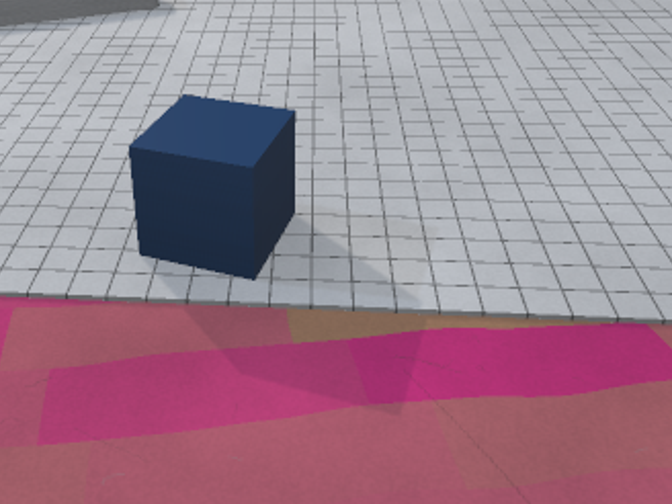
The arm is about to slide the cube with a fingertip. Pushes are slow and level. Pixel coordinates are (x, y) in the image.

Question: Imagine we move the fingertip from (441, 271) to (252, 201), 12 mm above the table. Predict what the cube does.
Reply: It slides along with almost no turn.
